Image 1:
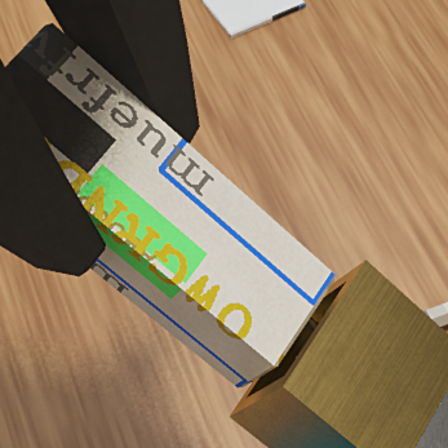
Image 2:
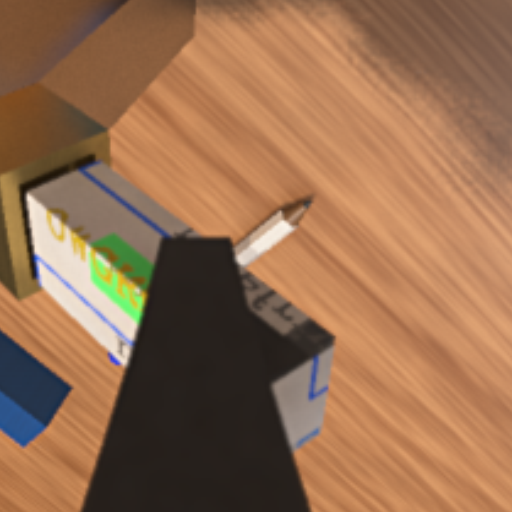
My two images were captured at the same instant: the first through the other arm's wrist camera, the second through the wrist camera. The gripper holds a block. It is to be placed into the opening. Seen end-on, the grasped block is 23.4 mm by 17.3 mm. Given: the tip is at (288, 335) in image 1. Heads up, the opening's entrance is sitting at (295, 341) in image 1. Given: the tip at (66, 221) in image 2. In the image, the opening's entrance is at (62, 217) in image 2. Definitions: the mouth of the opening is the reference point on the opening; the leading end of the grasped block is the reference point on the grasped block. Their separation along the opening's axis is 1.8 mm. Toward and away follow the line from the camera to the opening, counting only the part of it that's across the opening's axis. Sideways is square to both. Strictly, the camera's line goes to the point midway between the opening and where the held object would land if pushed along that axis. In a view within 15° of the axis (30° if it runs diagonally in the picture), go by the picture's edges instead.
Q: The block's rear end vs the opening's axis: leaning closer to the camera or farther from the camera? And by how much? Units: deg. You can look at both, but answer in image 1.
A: 0 degrees
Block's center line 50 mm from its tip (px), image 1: (79, 157)
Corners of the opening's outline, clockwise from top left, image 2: (17, 185), (94, 152), (102, 246), (31, 280)
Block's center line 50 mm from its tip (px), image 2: (225, 356)
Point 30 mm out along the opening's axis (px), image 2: (149, 291)
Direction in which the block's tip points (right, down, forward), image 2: [-0.63, -0.53, 0.56]
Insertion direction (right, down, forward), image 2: [-0.63, -0.53, 0.56]
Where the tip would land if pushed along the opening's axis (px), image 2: (62, 217)
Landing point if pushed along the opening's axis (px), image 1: (295, 340)
